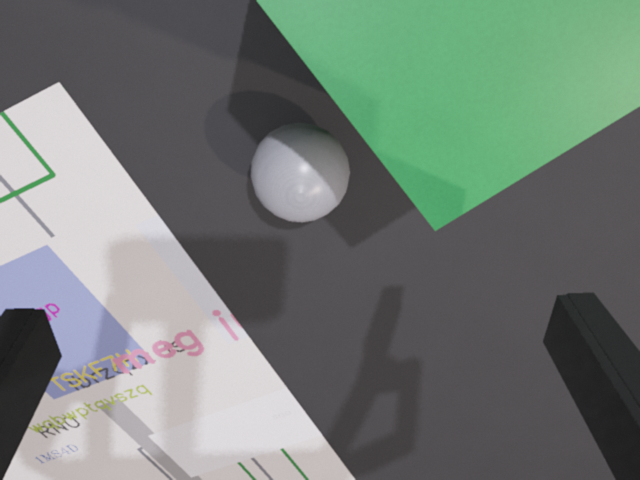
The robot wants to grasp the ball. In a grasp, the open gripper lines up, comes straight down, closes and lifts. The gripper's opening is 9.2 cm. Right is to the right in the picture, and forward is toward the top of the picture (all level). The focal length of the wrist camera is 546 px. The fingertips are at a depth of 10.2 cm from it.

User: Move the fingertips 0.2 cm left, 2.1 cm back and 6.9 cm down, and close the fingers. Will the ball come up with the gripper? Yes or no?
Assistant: No
